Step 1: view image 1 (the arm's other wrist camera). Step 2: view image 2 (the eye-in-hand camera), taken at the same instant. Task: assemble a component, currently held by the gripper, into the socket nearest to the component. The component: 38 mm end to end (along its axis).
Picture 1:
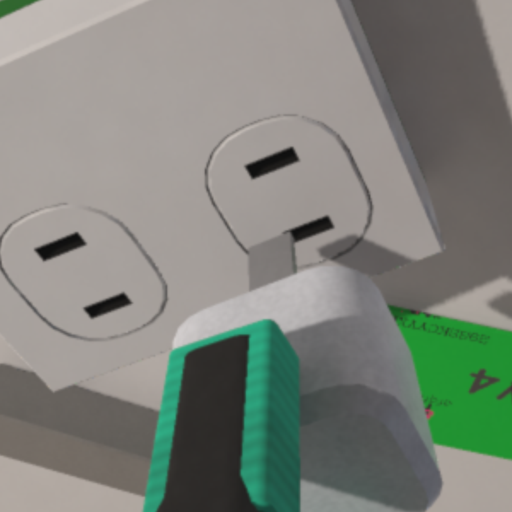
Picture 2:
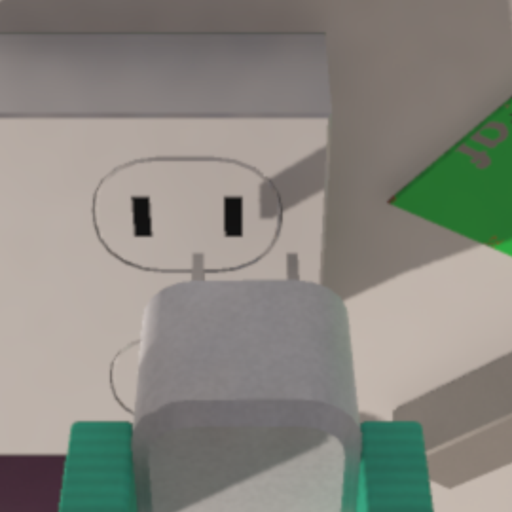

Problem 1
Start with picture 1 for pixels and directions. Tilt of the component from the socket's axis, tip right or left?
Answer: Left

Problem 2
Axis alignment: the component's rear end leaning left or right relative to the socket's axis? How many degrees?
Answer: 2° right

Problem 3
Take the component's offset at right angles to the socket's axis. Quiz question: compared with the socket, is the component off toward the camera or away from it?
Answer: Away from it

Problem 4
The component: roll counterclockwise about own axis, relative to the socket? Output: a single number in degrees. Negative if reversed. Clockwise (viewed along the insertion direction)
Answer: 0
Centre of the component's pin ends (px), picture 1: [289, 273]
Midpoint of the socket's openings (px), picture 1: [290, 197]
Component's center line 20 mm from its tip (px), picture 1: [298, 374]
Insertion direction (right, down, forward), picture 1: [-0.08, -0.60, 0.80]
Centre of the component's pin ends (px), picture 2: [245, 268]
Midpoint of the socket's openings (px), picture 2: [187, 217]
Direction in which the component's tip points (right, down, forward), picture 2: [-0.01, -0.60, 0.80]
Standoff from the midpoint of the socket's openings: 6 mm
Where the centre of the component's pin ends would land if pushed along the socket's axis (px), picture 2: [245, 238]
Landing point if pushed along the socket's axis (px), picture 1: [288, 247]

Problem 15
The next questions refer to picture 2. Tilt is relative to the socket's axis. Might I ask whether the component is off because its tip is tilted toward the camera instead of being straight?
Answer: No

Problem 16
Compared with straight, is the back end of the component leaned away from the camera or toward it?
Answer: Toward the camera
